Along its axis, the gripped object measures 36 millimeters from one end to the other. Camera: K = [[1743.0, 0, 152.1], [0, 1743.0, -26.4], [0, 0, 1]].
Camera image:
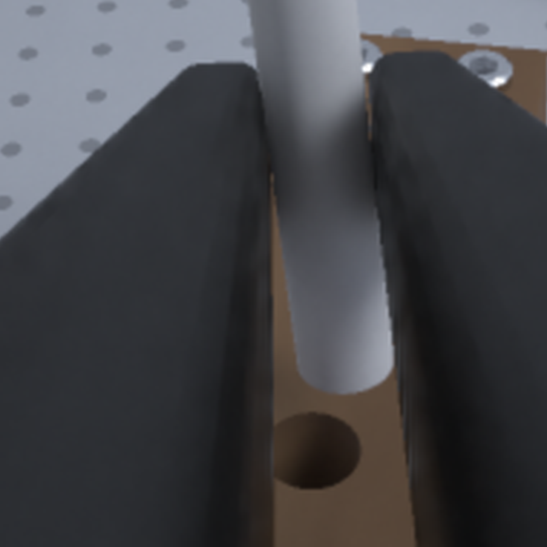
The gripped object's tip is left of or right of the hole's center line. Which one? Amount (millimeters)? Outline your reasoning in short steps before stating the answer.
Tip at [345, 361], hole at [311, 450]
Gap along the axis ≈ 6.1 mm
Pushed straight in, it lands at [348, 417]
Its miss has a component of 39.1 px right
Scale that way ≈ 13.38 px/mm
Offset = 39.1 / 13.38 = 2.9 mm
Answer: right, 2.9 mm
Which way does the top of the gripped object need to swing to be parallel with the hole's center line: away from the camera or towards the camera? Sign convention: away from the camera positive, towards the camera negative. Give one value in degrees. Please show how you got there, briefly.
Tip at [345, 361]
30 mm back along its center line: [302, 7]
If it were straight, that would be at [326, 33]
The difference has a component of 30.4 px away from the camera
At about 8.99 px/mm, that's 30.4 / 8.99 = 3.4 mm
Its top leans asin(3.4 / 30) = 7° that way, so its tip points towards the camera
Answer: -7
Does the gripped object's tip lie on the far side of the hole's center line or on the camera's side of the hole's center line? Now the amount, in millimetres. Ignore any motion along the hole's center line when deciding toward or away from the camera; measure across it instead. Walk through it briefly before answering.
Tip at [345, 361], hole at [311, 450]
Gap along the axis ≈ 6.1 mm
Pushed straight in, it lands at [348, 417]
Its miss has a component of 31.3 px away from the camera
Scale that way ≈ 10.41 px/mm
Offset = 31.3 / 10.41 = 3.0 mm
Answer: far side, 3.0 mm
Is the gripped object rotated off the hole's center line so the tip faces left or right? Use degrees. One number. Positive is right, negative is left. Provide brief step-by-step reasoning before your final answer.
Tip at [345, 361]
30 mm back along its center line: [302, 7]
If it were straight, that would be at [326, 33]
The difference has a component of 21.9 px left
At about 15.44 px/mm, that's 21.9 / 15.44 = 1.4 mm
Its top leans asin(1.4 / 30) = 3° that way, so its tip points right
Answer: 3
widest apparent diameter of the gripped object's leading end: 96 px
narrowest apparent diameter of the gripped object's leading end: 63 px
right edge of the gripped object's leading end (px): [393, 357]
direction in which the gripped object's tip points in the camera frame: [0.14, 0.88, 0.45]
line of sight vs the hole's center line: 41°
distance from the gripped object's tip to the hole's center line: 4.2 mm
